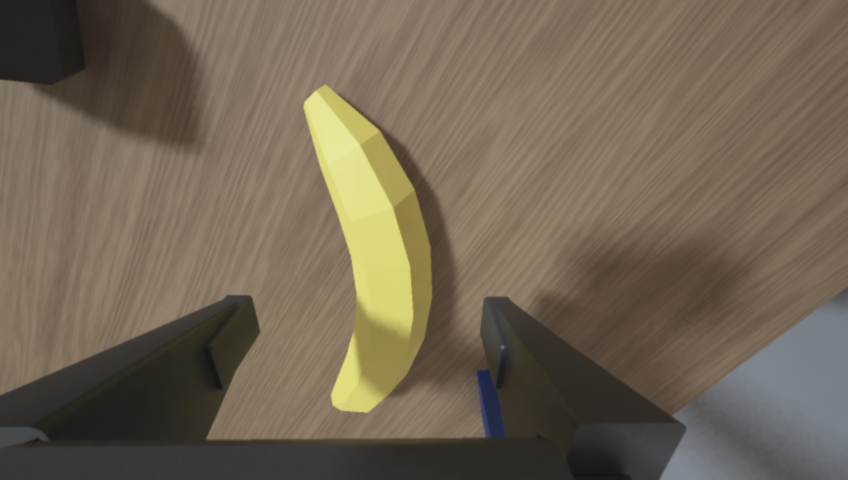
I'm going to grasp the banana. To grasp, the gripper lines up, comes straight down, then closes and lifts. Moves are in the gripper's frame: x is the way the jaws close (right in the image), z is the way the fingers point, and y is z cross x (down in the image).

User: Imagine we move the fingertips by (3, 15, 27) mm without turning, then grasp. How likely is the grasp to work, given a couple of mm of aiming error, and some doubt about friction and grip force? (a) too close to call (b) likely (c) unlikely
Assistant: a

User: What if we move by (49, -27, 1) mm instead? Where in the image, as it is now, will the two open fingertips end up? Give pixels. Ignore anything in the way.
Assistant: (414, 237) and (657, 239)

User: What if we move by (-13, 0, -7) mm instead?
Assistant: (201, 329) and (442, 329)

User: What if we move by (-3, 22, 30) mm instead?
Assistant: (291, 313) and (456, 313)

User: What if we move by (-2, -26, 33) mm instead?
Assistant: (276, 201) and (465, 204)
